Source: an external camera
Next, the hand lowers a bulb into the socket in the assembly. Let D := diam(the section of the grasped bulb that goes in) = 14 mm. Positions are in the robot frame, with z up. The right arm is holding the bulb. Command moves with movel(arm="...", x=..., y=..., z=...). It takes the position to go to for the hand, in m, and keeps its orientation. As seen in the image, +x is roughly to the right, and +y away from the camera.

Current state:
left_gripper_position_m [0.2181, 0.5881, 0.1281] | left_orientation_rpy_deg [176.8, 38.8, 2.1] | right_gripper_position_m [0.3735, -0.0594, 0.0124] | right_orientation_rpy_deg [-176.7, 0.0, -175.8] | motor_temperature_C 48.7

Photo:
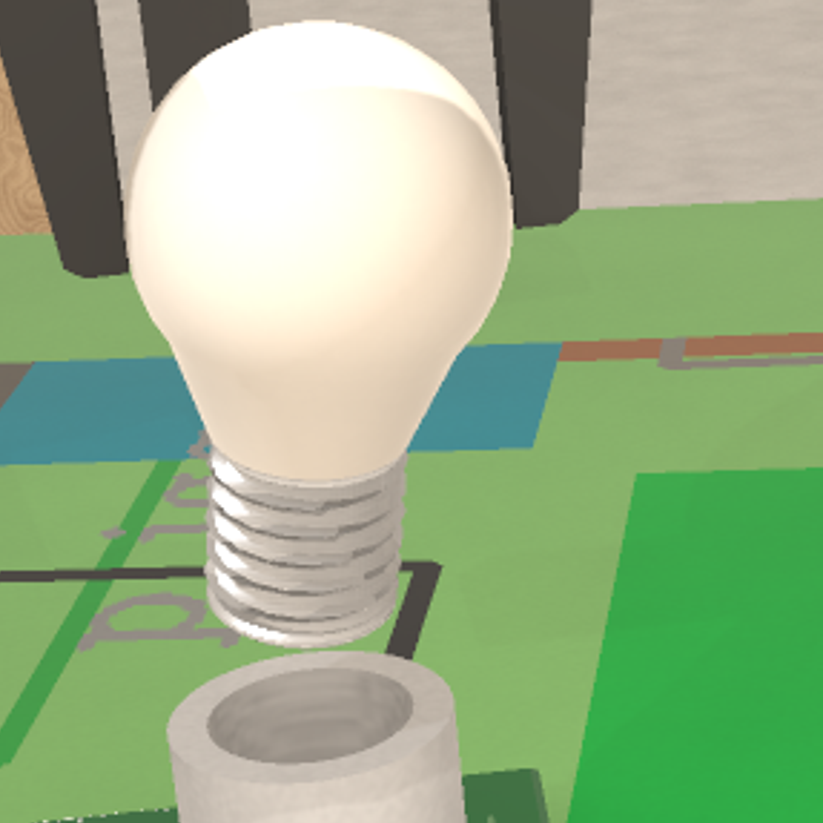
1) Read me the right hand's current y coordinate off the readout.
-0.0594 m
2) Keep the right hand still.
movel(arm="right", x=0.3735, y=-0.0594, z=0.0124)
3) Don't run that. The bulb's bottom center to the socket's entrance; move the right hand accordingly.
movel(arm="right", x=0.3731, y=-0.0582, z=0.0026)
